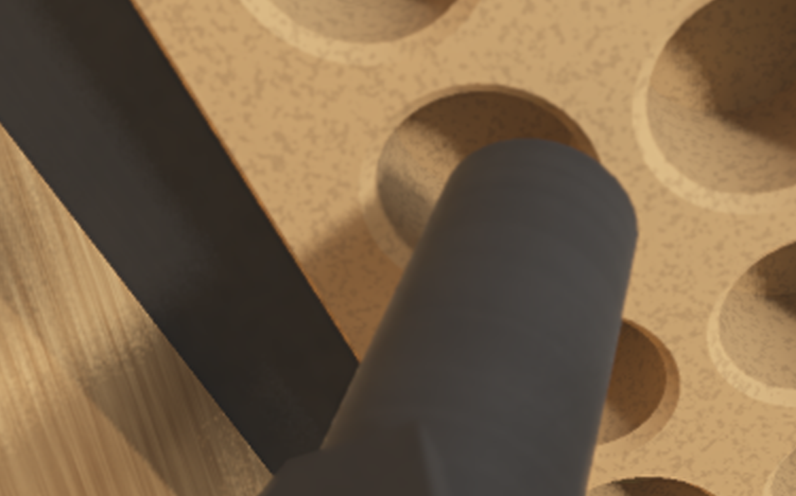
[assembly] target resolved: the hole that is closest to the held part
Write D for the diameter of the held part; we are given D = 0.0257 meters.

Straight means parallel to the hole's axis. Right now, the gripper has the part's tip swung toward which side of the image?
Right
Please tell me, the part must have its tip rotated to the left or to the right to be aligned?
To the left.
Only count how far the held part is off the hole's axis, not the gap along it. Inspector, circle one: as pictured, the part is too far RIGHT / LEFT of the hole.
Right
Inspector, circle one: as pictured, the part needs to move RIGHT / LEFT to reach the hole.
Left
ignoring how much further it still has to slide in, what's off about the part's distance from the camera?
it's too close
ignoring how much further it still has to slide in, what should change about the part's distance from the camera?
make it farther
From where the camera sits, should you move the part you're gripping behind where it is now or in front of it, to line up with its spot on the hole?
Behind
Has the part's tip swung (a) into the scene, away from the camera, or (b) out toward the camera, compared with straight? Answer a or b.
b
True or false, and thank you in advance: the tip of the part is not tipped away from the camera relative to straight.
True
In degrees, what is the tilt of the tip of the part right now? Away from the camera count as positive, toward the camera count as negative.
-4.2°
